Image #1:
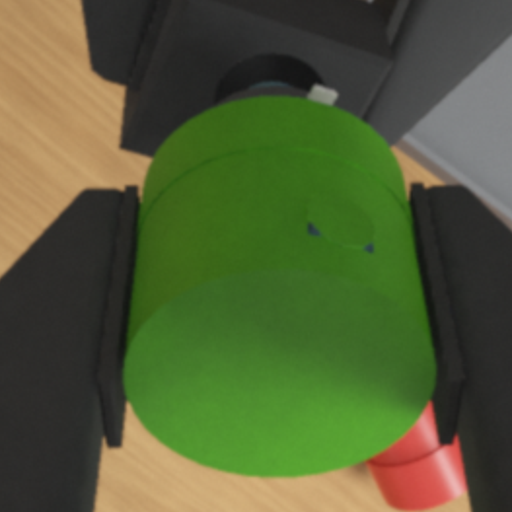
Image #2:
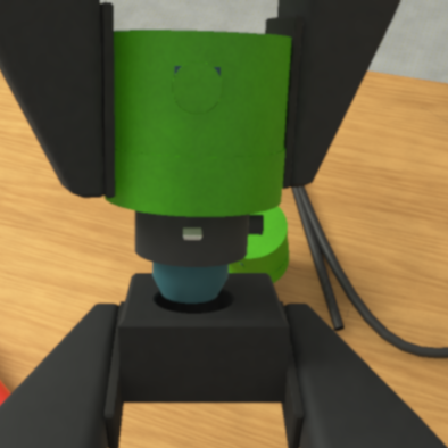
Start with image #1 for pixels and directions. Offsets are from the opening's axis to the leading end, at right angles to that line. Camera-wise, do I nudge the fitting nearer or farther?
nearer
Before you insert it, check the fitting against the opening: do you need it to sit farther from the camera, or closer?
Closer
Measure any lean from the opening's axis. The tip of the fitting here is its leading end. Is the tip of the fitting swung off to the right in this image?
Yes.
